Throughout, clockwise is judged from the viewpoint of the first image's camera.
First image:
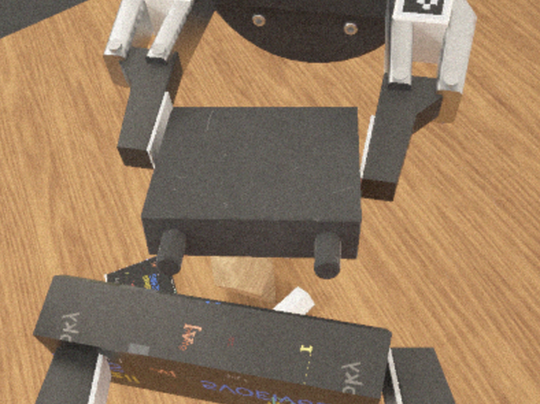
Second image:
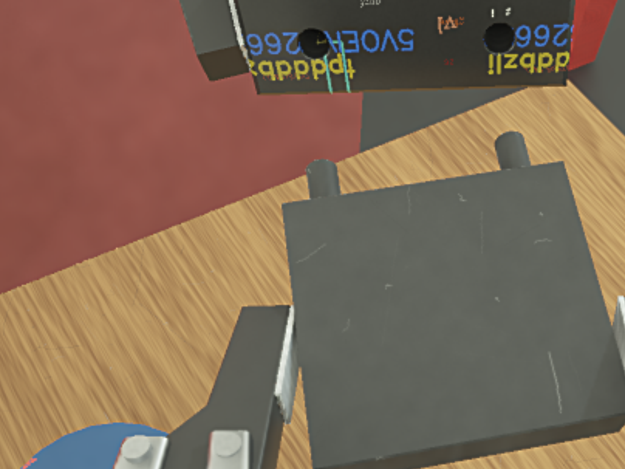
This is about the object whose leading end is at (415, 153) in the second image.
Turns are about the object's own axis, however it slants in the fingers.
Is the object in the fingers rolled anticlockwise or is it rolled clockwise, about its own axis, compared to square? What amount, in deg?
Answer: 2° anticlockwise

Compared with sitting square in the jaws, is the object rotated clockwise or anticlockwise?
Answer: Anticlockwise
